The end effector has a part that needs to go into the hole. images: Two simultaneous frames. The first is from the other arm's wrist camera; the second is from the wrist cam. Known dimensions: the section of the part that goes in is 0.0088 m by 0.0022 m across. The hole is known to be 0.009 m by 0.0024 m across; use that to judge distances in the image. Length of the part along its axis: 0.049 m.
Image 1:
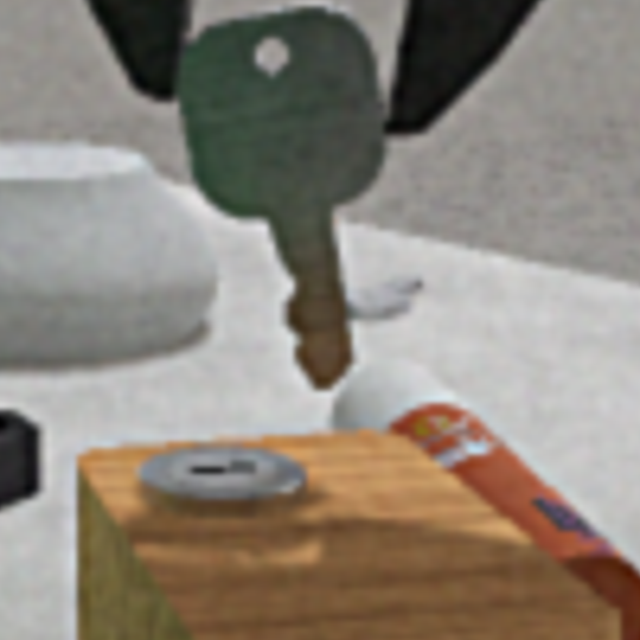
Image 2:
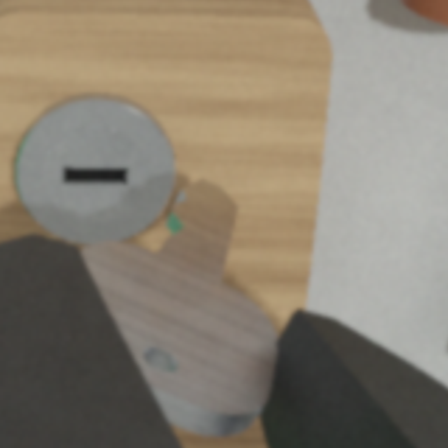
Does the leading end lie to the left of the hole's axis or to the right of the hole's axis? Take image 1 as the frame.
Right
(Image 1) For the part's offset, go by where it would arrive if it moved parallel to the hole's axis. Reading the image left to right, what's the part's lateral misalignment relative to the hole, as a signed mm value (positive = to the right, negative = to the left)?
+13 mm
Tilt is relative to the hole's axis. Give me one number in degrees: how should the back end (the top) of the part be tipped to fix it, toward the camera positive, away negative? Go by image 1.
-4°
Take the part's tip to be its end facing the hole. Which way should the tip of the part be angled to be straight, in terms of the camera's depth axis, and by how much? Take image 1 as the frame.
Toward the camera, 4°
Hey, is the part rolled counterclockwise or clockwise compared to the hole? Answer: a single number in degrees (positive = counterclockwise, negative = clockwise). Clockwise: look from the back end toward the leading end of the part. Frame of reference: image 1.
-20
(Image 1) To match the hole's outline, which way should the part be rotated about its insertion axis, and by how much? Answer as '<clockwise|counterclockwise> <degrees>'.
counterclockwise 20
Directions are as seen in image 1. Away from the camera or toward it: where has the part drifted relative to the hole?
Away from it
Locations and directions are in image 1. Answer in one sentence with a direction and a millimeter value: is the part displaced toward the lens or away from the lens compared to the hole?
It is displaced 7 mm away from the lens.
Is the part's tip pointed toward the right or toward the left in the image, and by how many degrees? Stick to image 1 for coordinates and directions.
Toward the right, 11°
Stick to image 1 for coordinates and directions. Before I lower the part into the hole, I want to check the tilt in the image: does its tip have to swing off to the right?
No
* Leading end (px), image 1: (325, 387)
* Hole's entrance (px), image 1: (222, 469)
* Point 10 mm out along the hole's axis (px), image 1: (224, 395)
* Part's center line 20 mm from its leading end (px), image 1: (302, 240)
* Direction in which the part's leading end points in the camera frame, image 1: [0.20, 0.87, 0.46]
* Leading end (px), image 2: (207, 189)
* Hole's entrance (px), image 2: (95, 175)
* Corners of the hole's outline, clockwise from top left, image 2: (63, 166), (128, 168), (127, 184), (63, 182)
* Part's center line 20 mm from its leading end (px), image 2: (187, 262)
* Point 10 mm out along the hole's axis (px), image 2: (96, 207)
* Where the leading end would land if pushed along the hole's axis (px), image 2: (202, 158)
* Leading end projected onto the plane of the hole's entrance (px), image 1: (322, 455)
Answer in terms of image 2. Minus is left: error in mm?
15 mm
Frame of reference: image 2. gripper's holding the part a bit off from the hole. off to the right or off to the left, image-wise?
to the right
